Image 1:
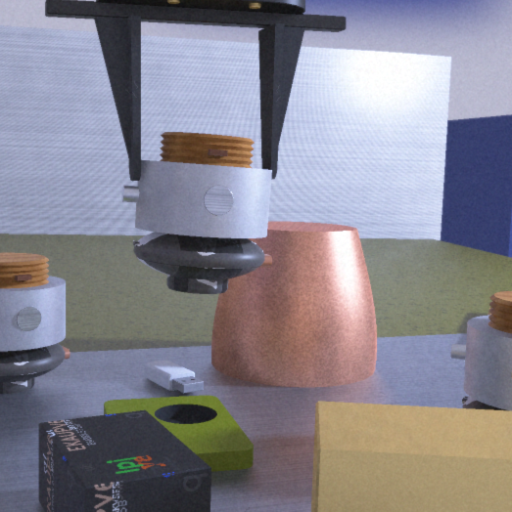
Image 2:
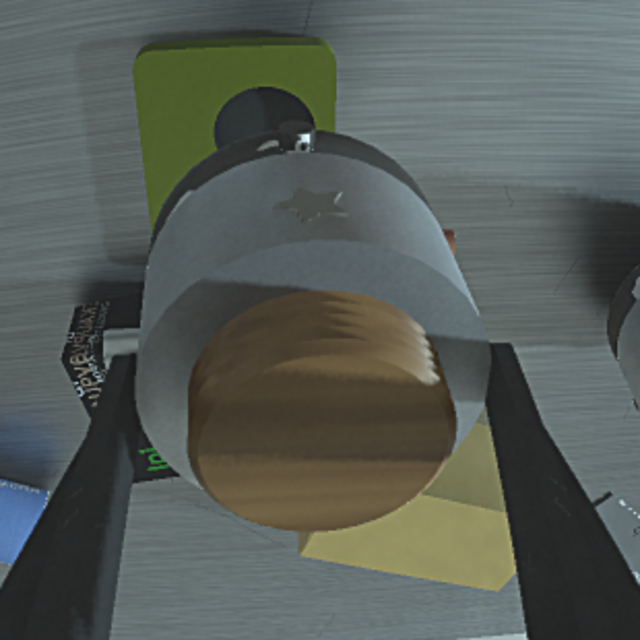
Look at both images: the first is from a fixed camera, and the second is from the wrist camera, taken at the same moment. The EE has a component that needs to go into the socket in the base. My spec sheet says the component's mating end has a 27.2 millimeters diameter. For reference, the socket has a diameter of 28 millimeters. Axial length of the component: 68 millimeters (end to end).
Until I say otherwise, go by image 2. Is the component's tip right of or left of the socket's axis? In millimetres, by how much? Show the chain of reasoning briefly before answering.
Tip at (288, 224), socket at (264, 133)
Gap along the axis ≈ 55.8 mm
Pushed straight in, it lands at (280, 123)
Its miss has a component of 16.1 px right
Scale that way ≈ 3.68 px/mm
Offset = 16.1 / 3.68 = 4.4 mm
So: 4.4 mm right
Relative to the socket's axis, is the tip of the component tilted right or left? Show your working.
Tip at (288, 224)
50 mm back along its center line: (313, 375)
If it were straight, that would be at (299, 377)
The difference has a component of 13.6 px right
At about 6.06 px/mm, that's 13.6 / 6.06 = 2.2 mm
Its tail end leans asin(2.2 / 50) = 3° that way, so its tip points left
So: Left
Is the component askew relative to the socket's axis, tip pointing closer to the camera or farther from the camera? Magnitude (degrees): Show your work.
If it were straight, the component would be seen about 30° from end-on
It's seen about 30° from end-on
Its tail end leans 30 - 30 = 0°
So: 0°
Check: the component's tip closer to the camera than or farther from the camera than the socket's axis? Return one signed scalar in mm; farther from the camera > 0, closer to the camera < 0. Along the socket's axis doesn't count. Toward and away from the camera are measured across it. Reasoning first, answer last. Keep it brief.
Image 2: tip at (288, 224), socket at (264, 133)
Image 1: tip at (197, 289), socket at (185, 413)
Let g be the gap along the axis, d the offset away from image 2's camera, and s the offset to the right in image 2
s ≈ 4.4 mm
In image 2 it looks 19.7 mm out along the axis: 0.4 g + 0.92 d - 0.02 s = 19.7
In image 1 it looks 54.1 mm out along the axis: 0.95 g - 0.31 d + 0.07 s = 54.1
Solving: g = 55.7 mm, d = -2.7 mm
So: -2.7
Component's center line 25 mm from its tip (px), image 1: (201, 233)
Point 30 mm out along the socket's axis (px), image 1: (187, 347)
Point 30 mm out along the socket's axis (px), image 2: (266, 182)
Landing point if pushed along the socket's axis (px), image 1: (194, 410)
